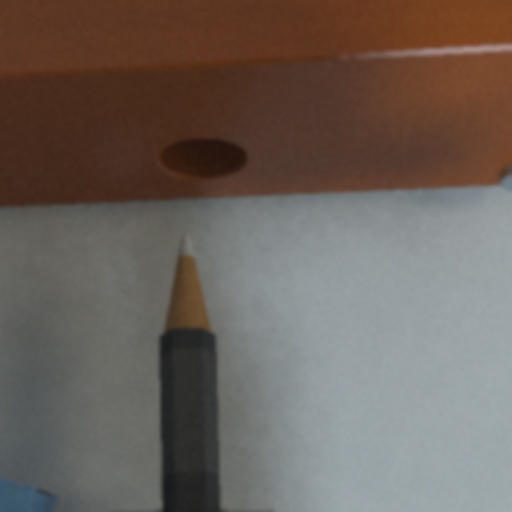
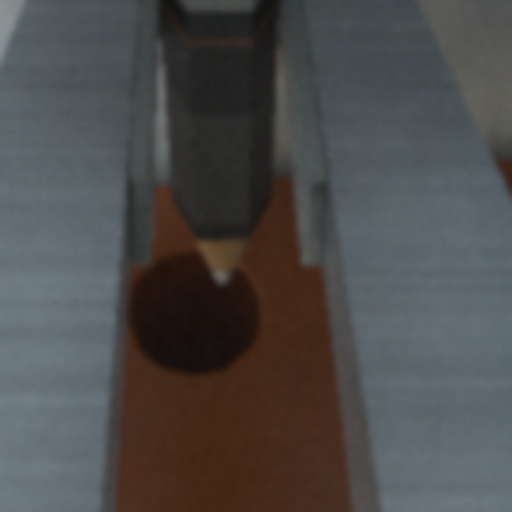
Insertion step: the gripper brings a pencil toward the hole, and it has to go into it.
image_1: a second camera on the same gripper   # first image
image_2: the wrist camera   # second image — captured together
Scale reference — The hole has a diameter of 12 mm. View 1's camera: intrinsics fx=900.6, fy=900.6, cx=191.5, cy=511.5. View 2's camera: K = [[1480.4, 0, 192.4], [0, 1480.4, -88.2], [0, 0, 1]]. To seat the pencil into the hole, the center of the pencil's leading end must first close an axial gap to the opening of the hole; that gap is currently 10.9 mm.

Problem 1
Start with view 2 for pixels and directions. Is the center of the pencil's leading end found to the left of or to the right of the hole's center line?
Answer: right

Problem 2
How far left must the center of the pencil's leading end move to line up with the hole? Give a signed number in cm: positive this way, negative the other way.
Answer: 0.24

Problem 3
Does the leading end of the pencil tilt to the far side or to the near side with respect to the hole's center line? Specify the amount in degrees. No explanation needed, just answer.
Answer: 2.1° to the far side

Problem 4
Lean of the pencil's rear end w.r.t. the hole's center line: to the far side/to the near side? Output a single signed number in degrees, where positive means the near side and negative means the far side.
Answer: 2.1

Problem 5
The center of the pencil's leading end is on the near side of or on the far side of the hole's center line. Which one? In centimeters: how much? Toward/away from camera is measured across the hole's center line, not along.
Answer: 0.22 cm to the near side

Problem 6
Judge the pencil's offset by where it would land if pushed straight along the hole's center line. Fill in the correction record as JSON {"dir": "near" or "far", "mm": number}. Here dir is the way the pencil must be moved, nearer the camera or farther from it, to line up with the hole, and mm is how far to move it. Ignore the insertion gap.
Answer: {"dir": "far", "mm": 2.2}
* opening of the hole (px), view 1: (202, 160)
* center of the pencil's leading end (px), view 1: (185, 232)
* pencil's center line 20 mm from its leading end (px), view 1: (188, 378)
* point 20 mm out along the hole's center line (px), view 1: (204, 303)
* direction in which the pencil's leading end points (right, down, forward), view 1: [-0.02, -0.99, 0.10]
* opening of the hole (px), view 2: (195, 310)
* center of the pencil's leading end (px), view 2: (222, 278)
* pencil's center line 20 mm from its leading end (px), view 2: (221, 164)
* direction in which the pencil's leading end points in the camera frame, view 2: [0.02, 0.61, 0.79]
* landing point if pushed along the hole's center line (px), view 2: (222, 332)
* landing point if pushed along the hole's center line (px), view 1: (184, 153)

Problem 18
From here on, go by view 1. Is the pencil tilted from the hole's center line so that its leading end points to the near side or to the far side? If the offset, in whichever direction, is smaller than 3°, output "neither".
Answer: neither

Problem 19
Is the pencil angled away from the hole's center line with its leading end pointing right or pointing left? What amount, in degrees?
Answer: 0.7° left
